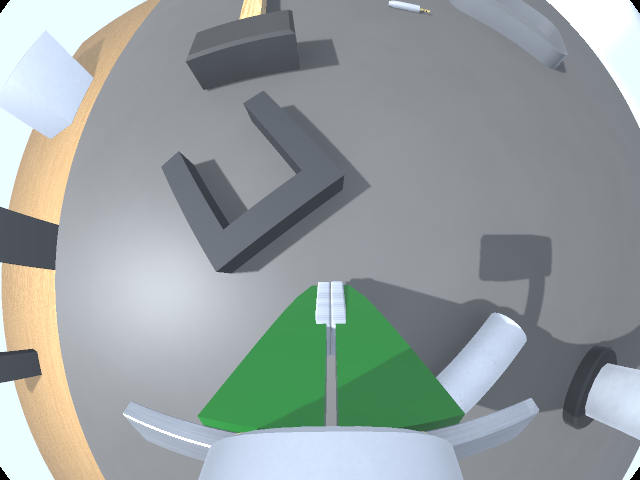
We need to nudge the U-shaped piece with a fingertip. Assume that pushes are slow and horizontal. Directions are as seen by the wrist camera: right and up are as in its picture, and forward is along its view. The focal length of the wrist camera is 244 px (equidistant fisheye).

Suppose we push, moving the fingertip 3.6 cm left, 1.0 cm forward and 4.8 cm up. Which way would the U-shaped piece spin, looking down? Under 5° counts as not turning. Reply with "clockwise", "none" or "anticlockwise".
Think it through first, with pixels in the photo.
The push goes from (330, 295) to (264, 203).
In the photo, it goes mostly up.
The center of mass is at (251, 183). Projected to the push's height, it's at (247, 179).
The push's line passes through the center of mass.
Pushing up, through the center of mass, slides it with almost no turn.
Answer: none

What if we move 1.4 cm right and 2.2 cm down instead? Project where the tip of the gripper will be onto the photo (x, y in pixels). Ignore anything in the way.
(355, 335)

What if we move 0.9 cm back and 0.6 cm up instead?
(331, 288)
